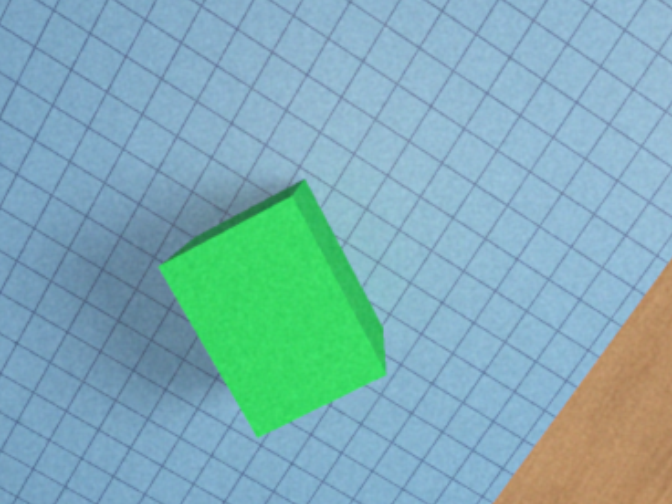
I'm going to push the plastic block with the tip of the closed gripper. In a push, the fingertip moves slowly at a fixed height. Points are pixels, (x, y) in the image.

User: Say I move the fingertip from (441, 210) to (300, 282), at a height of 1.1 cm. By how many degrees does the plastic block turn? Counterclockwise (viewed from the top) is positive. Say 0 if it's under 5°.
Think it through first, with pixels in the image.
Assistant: In the image, it goes mostly left.
The center of mass is at (282, 300). Projected to the push's height, it's at (287, 289).
The push's line passes through the center of mass.
Pushing left, through the center of mass, slides it with almost no turn.
Answer: 0
